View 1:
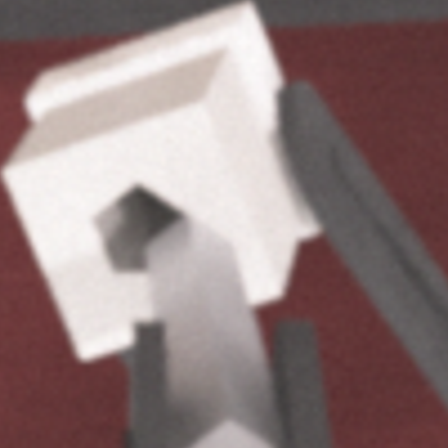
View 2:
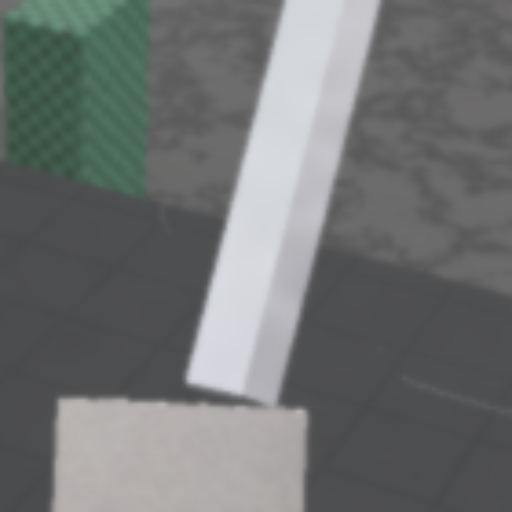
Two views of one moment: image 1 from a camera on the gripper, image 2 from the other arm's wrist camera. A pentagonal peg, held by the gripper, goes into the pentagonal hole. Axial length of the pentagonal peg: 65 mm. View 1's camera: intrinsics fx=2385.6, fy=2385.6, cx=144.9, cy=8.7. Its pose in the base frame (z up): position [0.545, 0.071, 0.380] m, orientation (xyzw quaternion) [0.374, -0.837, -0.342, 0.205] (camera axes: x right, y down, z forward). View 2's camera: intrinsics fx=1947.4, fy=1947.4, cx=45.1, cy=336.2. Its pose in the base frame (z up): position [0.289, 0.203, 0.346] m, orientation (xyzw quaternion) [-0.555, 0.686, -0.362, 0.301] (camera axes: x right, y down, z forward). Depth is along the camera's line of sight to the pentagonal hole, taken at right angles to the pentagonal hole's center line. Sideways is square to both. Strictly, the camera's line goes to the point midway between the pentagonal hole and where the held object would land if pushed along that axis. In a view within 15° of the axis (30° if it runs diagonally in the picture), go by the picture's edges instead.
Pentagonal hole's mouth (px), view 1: (141, 232)
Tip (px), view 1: (190, 258)
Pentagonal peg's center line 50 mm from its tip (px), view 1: (218, 417)
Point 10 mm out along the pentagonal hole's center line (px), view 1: (123, 272)
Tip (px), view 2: (226, 394)
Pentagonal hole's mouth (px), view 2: (182, 404)
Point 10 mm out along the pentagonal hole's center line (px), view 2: (188, 281)
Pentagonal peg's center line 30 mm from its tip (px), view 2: (319, 33)
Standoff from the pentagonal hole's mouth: 1 mm
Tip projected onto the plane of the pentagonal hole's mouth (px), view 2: (225, 406)
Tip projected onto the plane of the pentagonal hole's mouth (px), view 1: (191, 254)

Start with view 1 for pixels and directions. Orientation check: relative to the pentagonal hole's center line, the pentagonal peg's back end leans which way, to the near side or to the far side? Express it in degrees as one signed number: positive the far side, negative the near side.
-11.2

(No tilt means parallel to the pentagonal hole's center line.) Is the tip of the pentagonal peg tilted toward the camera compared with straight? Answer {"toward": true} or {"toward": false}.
{"toward": false}

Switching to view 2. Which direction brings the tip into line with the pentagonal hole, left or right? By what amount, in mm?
Left, 3 mm

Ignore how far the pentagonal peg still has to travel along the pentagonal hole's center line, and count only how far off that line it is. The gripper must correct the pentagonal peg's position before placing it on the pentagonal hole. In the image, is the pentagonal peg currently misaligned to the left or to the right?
To the right

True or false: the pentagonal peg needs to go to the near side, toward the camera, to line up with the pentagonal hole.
False

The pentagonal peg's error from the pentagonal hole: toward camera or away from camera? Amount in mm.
Toward camera, 3 mm.
